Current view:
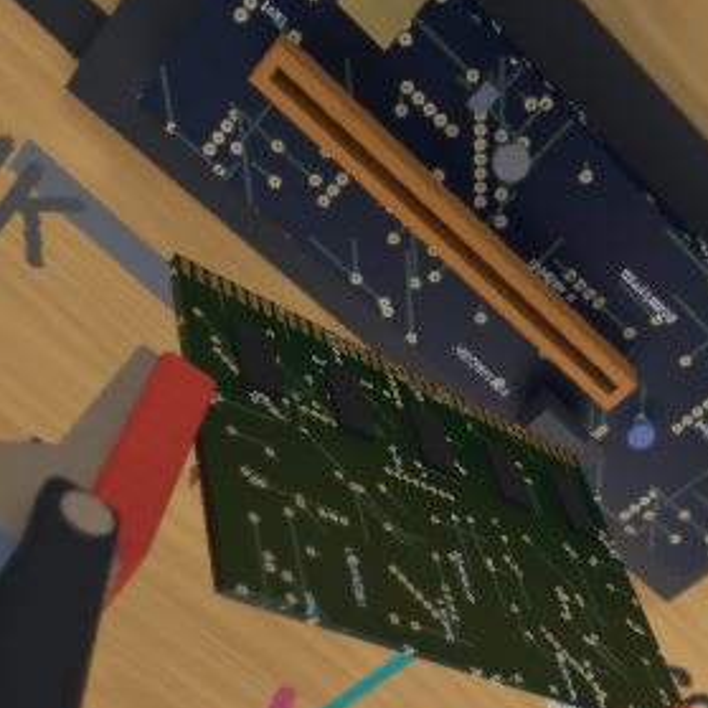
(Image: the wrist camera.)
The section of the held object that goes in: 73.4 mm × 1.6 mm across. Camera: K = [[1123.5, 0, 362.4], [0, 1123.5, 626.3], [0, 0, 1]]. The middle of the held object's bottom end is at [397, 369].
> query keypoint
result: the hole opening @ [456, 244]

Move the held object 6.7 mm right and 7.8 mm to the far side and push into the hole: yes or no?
No. That move goes the wrong way. Swing the held object's tail end 16.8° left and 12.0° to the near side, pivoting on its leading end. Roll it 4.4° clockwise, as seen from its tail end. Move the held object 6.7 mm right and 7.8 mm to the near side. Then guide it straight in.

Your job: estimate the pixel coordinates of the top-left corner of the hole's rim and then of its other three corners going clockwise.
[282, 70], [616, 384], [605, 393], [272, 83]

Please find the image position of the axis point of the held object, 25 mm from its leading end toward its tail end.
[437, 493]

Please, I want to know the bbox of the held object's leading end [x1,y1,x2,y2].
[178, 256, 568, 456]

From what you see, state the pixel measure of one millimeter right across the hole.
6.3

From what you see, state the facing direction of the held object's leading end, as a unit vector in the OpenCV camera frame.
[-0.19, -0.78, 0.60]

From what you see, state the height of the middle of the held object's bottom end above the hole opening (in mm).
29.1

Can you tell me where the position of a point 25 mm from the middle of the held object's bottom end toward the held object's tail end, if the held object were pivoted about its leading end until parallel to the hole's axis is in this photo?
[383, 460]

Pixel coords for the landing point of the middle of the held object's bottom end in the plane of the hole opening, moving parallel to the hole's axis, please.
[409, 287]

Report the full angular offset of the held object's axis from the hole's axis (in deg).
20.5
